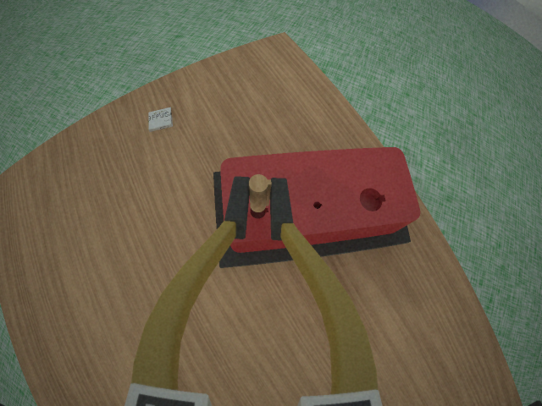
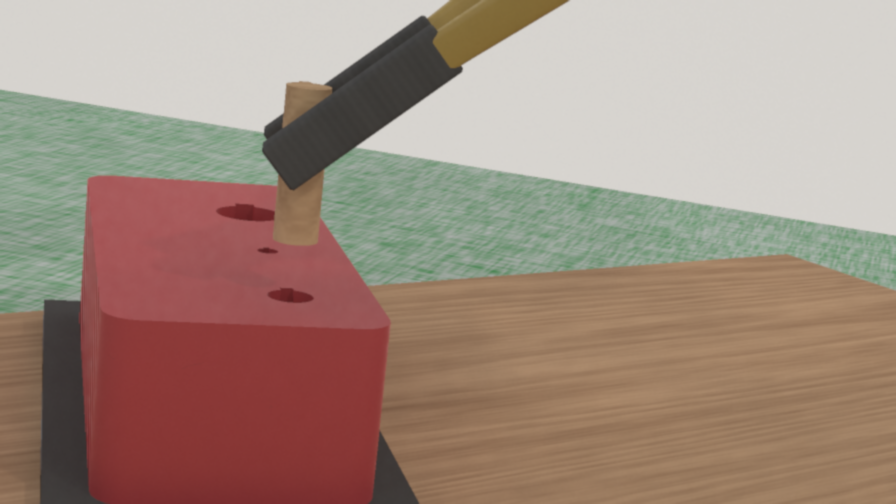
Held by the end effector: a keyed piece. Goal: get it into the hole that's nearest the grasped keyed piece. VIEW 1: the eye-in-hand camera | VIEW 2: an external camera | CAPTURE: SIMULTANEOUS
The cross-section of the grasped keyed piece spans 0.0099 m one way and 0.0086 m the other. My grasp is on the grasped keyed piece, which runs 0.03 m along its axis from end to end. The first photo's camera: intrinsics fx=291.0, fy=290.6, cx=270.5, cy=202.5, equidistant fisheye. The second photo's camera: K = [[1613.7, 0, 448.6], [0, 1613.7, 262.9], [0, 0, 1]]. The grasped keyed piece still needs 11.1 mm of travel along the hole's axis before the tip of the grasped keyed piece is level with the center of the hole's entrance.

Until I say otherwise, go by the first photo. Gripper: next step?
It's lined up and straight, so push it straight in.
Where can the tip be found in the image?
(258, 204)
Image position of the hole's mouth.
(258, 211)
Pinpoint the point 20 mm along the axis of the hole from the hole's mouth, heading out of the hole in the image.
(258, 199)
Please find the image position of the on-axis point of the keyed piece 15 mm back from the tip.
(258, 194)
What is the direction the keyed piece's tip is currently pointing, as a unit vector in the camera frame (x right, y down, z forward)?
[-0.05, 0.33, 0.94]
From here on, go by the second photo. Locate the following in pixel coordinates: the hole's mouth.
(290, 296)
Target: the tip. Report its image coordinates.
(295, 240)
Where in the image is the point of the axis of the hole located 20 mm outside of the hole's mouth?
(299, 194)
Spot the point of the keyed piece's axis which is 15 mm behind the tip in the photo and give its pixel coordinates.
(302, 162)
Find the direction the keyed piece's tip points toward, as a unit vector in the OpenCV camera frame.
[-0.11, 0.97, 0.24]
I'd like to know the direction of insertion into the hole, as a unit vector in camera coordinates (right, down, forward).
[-0.11, 0.97, 0.24]
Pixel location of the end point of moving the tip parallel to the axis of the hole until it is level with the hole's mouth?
(290, 296)
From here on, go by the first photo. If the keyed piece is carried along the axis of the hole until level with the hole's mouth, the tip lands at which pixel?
(258, 211)
